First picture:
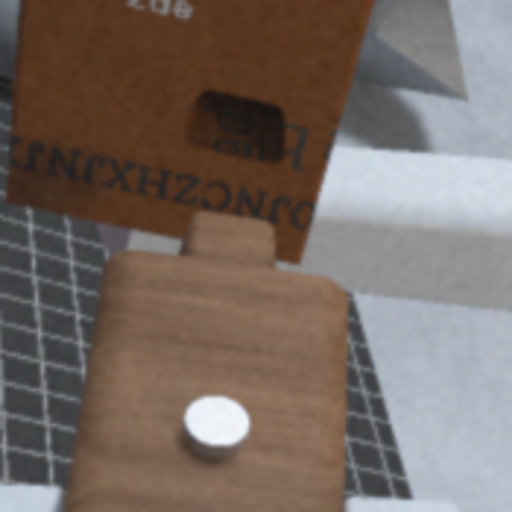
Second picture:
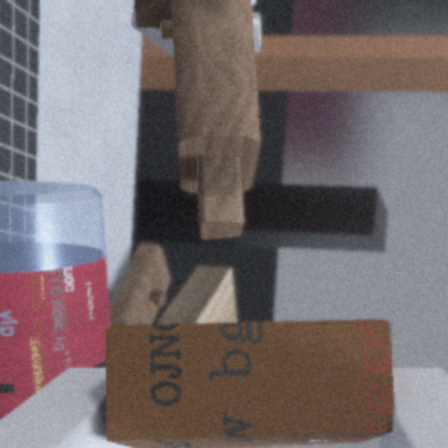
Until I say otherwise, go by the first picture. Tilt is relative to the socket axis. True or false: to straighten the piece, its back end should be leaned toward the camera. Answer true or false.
true
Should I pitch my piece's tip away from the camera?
Yes.
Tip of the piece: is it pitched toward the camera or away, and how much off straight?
Toward, 1.6°
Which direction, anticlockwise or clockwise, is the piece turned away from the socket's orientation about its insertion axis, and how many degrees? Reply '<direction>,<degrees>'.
anticlockwise,3.5
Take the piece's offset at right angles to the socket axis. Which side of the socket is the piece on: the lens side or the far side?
the far side
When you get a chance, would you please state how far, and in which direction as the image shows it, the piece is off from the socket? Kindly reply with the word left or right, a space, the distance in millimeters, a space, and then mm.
right 0.9 mm
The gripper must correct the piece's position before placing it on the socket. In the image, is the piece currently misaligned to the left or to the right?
To the right
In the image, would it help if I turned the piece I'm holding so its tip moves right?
Yes
